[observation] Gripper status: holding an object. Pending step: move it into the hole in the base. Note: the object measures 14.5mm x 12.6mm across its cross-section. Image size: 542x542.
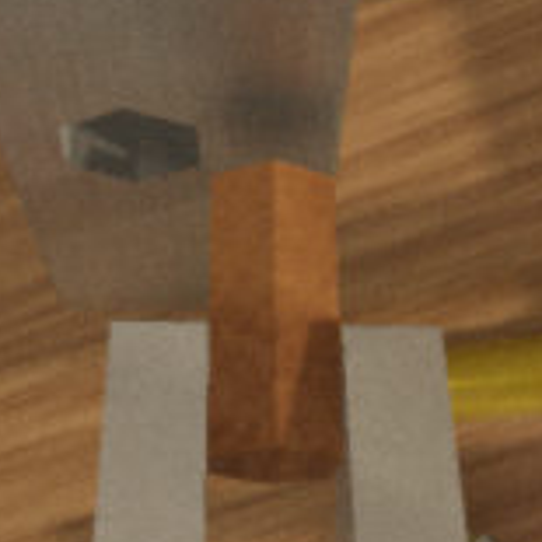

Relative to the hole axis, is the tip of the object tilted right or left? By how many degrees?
0.0 degrees
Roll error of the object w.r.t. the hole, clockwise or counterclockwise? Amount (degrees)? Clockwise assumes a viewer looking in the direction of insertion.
clockwise, 2.2 degrees
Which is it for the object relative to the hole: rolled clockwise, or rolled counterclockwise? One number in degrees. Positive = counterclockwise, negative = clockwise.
-2.2
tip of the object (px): [271, 191]
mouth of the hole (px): [131, 147]
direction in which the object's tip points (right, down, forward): [0.03, -0.90, 0.43]
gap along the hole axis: 4.9 mm
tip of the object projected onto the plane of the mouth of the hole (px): [271, 150]
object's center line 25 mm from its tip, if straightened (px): [272, 424]
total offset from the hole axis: 14.9 mm
